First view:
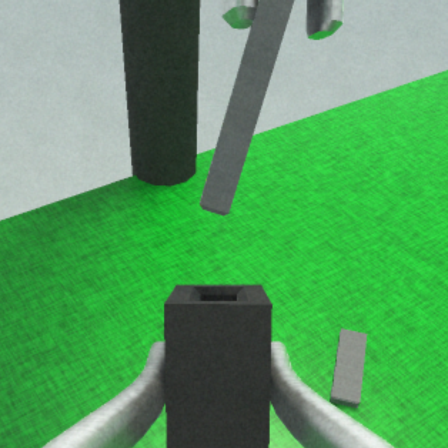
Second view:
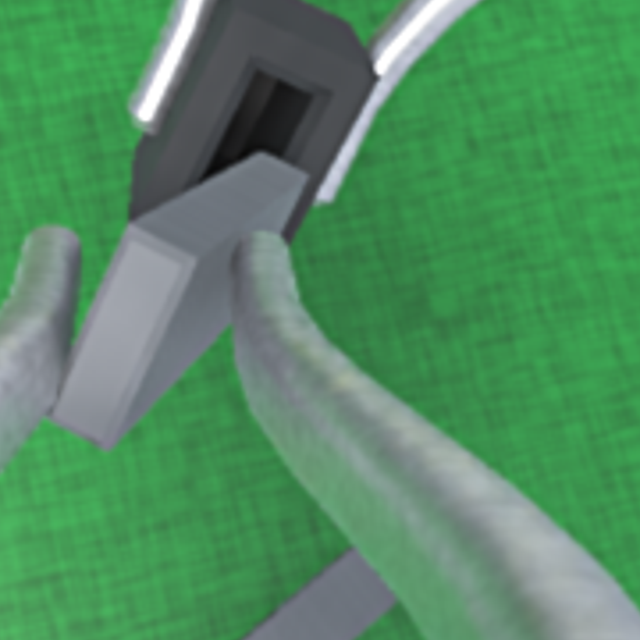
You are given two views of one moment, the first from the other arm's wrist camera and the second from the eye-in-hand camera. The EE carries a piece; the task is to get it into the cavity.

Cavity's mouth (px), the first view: [218, 293]
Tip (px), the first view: [212, 210]
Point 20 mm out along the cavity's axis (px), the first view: [218, 210]
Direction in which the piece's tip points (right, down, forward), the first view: [-0.30, 0.92, 0.27]
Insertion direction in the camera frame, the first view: [0.00, 0.98, 0.21]
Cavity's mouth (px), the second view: [251, 153]
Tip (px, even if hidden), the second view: [254, 229]
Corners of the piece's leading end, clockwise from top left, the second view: [266, 160], [300, 177], [243, 297], [209, 280]
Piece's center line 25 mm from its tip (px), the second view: [216, 260]
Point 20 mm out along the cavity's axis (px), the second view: [259, 195]
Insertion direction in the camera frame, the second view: [0.03, -0.33, 0.94]
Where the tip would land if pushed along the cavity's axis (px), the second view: [247, 183]
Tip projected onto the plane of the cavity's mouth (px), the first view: [212, 290]

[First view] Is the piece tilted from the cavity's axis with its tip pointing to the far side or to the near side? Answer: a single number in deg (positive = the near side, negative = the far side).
-4

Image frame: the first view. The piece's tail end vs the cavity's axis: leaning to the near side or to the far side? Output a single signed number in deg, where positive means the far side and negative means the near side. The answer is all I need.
-4

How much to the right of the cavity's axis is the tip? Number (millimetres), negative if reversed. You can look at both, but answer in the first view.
-1

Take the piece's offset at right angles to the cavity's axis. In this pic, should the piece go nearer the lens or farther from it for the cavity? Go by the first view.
Nearer

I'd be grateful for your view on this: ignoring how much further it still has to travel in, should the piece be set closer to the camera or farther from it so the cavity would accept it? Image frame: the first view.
closer

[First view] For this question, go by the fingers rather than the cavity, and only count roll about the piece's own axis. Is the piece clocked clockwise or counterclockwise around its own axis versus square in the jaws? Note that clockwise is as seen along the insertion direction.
Clockwise

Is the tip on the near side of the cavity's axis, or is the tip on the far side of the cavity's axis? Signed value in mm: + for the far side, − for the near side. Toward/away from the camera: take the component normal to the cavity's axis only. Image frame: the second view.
5

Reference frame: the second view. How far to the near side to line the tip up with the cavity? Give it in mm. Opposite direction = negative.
5

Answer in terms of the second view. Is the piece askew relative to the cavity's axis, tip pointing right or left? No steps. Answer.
Right

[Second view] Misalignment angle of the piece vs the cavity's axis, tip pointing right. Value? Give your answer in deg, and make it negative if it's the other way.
12
